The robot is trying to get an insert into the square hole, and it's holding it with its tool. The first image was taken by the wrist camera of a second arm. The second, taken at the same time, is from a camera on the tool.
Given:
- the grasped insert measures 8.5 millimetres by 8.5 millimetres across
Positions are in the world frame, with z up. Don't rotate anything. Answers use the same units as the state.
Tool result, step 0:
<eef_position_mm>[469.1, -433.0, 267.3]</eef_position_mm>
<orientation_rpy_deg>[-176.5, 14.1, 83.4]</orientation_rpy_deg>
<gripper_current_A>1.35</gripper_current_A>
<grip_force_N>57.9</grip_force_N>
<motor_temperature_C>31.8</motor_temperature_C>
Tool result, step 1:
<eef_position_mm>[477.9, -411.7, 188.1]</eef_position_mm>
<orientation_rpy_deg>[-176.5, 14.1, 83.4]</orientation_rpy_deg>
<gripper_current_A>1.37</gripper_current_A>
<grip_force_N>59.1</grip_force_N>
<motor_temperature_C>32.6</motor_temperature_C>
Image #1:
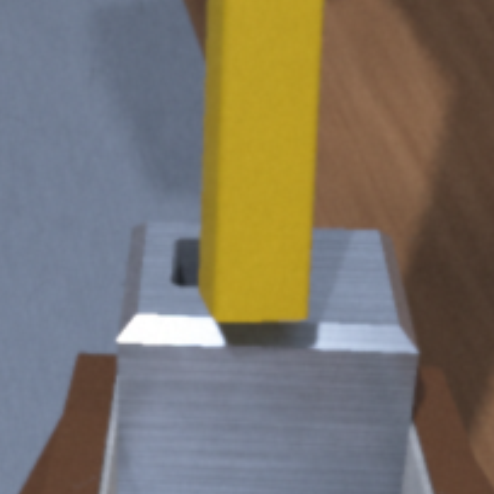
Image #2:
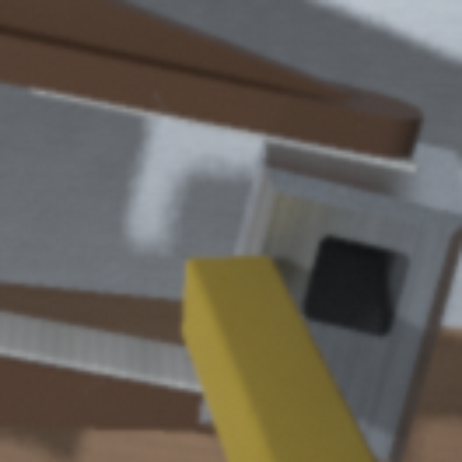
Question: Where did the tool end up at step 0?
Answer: [469.1, -433.0, 267.3]
